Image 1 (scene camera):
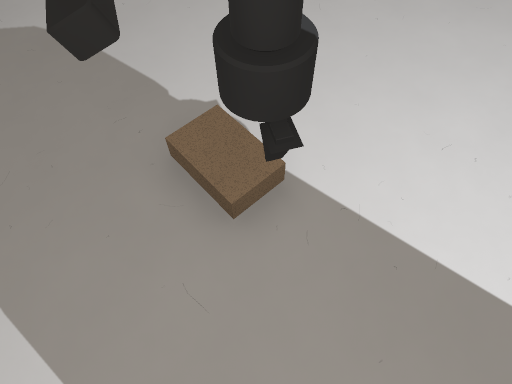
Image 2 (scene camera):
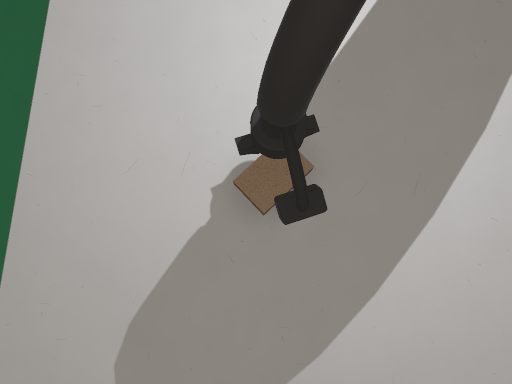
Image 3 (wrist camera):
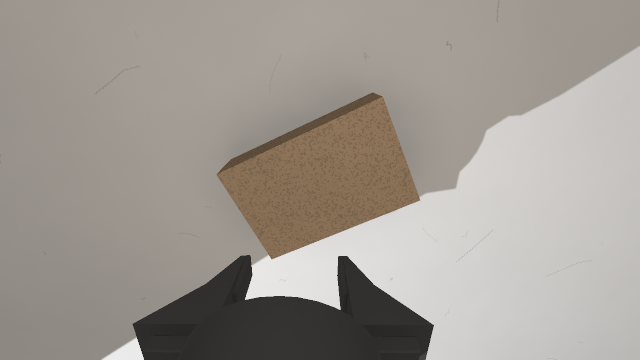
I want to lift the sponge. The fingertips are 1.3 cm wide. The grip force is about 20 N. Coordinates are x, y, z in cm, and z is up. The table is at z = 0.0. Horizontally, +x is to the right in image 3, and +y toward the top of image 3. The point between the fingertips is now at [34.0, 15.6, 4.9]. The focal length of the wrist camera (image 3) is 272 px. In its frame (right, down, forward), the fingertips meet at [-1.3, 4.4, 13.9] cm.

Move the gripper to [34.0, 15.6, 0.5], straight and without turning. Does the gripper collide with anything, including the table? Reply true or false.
true

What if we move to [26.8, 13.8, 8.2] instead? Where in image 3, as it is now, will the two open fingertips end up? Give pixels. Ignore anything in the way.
[67, 352] and [173, 352]
